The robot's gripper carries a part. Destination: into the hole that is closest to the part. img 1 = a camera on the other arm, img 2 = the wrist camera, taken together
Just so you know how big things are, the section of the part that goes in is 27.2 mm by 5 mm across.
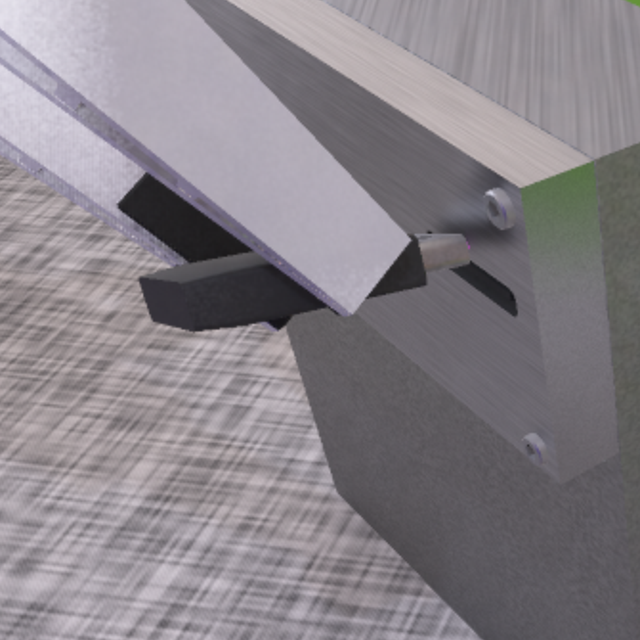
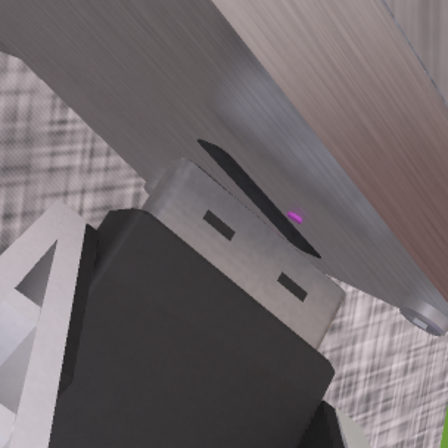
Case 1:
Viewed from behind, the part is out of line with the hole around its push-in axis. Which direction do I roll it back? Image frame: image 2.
Clockwise
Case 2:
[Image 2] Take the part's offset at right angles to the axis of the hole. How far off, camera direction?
6 mm too close to the camera.
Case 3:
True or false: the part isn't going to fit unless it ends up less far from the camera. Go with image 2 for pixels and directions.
False
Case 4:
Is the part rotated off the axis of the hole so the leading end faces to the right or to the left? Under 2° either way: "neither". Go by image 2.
left
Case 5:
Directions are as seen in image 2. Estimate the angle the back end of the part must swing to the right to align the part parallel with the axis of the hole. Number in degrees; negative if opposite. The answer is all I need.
-3
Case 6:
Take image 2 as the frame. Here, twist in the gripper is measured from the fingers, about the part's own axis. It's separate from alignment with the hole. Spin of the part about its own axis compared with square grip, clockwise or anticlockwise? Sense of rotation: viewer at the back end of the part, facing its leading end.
clockwise
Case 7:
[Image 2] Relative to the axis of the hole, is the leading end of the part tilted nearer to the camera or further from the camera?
further
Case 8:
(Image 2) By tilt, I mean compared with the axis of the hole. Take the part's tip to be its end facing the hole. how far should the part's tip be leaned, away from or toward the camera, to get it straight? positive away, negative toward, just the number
-9°
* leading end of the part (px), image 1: (435, 248)
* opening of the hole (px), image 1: (470, 272)
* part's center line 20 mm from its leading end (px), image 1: (318, 272)
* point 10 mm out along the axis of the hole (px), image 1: (419, 293)
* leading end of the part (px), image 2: (261, 228)
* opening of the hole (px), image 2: (262, 202)
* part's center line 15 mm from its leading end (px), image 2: (197, 337)
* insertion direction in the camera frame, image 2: [0.56, -0.78, 0.27]
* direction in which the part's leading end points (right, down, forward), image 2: [0.51, -0.75, 0.41]
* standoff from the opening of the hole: 4 mm
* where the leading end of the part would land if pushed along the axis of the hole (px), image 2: (279, 200)
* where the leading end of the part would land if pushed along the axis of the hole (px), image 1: (455, 240)
